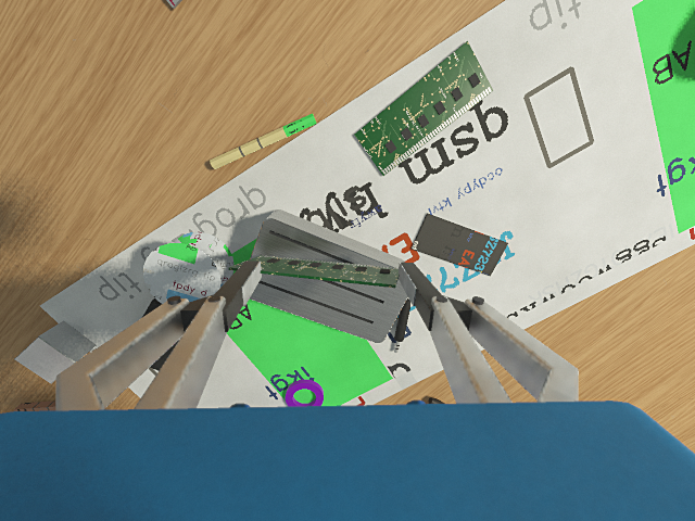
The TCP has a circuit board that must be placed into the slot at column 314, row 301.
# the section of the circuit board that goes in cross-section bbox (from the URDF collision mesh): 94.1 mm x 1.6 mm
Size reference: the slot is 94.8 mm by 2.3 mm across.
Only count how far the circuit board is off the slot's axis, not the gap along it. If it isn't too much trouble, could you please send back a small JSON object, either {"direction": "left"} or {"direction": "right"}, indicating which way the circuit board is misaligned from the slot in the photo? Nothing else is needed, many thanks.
{"direction": "right"}
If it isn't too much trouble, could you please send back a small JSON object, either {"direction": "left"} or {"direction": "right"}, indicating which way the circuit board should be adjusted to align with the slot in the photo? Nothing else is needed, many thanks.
{"direction": "left"}
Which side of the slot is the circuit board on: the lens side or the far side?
the lens side
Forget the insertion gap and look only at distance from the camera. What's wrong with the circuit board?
Too close to the camera.
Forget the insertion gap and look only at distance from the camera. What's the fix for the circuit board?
Move it away from the camera.
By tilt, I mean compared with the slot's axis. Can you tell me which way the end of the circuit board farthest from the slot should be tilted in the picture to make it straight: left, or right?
Right
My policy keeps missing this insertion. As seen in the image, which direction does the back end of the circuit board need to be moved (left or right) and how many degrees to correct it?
Right, 17 degrees
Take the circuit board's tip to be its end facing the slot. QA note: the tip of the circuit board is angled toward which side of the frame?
Right
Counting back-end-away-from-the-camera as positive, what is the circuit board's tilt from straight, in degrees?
-5 degrees
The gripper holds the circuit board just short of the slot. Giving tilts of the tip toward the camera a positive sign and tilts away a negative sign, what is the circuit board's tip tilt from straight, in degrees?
-5°
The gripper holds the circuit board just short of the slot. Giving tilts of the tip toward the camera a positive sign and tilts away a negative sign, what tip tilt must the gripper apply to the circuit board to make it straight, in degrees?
+5°
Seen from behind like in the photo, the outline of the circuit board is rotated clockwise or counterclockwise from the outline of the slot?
counterclockwise
